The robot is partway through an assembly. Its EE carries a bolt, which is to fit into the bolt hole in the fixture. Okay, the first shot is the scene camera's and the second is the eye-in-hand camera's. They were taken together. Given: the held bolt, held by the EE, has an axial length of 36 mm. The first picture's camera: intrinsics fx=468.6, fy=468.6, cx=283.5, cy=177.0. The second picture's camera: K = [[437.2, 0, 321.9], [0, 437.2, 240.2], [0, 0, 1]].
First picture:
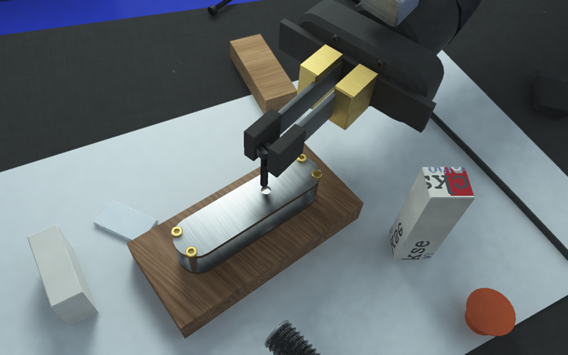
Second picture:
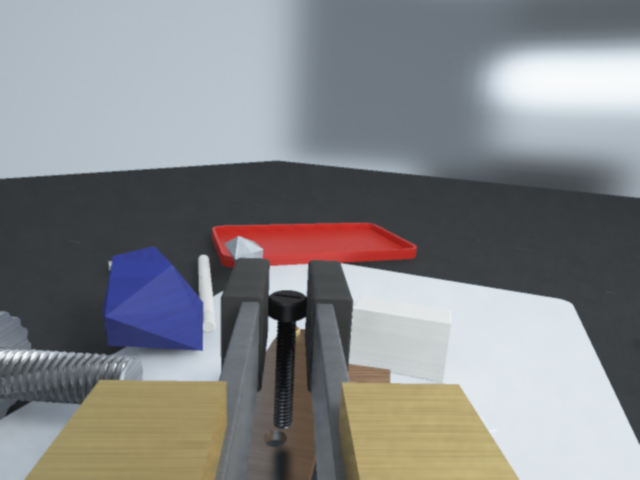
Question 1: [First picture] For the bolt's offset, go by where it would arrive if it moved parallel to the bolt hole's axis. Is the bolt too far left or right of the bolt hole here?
left
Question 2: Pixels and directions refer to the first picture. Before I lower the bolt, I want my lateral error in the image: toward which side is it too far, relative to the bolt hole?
The left.
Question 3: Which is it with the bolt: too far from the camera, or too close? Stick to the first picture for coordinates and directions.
Too far from the camera, 1.3 mm.
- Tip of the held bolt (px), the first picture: [263, 183]
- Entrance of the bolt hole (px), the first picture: [265, 189]
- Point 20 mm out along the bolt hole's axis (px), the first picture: [266, 171]
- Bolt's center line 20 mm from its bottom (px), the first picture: [264, 164]
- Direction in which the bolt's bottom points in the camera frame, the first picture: [-0.06, 0.57, 0.82]
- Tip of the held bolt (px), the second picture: [282, 423]
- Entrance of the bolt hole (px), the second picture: [274, 438]
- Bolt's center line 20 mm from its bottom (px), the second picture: [285, 354]
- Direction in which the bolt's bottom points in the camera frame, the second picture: [-0.06, 0.97, 0.25]
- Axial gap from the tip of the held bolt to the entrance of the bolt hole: 4.7 mm
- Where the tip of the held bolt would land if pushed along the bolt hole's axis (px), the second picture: [282, 438]
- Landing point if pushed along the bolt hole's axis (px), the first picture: [263, 188]
